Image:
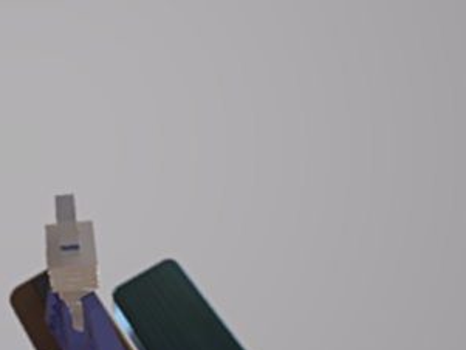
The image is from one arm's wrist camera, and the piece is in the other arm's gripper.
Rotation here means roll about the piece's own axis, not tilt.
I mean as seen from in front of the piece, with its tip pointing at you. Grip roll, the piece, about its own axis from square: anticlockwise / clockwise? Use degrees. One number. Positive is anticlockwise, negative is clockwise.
-27
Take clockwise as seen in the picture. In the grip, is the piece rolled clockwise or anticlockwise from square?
Clockwise
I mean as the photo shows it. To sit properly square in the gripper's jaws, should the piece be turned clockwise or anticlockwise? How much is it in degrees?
Anticlockwise, 27°
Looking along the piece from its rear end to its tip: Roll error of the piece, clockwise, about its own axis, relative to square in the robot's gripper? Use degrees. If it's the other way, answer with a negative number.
-27
